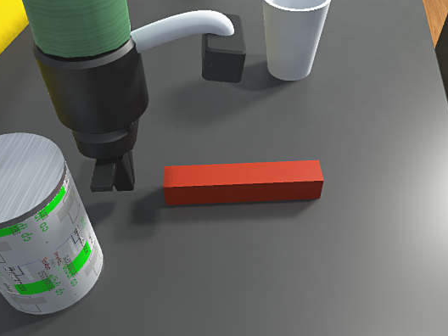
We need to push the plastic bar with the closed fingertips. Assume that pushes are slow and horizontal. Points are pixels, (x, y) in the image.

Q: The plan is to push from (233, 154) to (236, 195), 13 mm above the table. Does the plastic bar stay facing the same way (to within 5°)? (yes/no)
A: no
